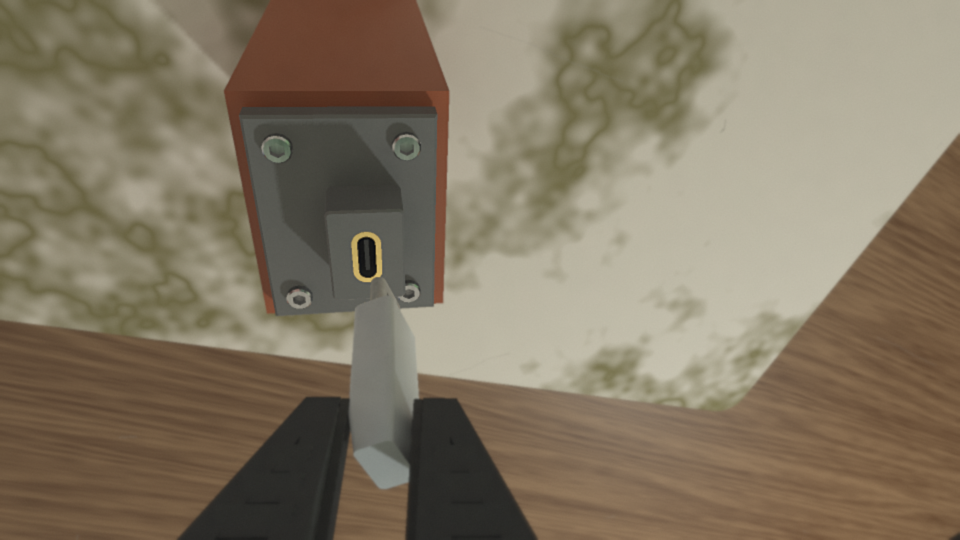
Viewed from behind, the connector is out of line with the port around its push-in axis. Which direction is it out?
Counterclockwise
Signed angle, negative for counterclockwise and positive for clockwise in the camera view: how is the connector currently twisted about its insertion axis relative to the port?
-22°
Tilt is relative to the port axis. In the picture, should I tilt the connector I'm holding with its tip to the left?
Yes
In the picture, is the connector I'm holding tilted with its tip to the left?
No
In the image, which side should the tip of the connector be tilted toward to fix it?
Left
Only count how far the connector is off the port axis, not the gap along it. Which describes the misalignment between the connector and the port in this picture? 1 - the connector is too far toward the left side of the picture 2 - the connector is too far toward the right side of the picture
2
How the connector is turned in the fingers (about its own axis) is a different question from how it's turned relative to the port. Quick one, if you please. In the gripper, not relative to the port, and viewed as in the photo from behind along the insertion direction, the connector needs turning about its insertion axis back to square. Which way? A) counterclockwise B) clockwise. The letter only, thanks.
B
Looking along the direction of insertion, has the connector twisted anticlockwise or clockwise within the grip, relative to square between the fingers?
anticlockwise
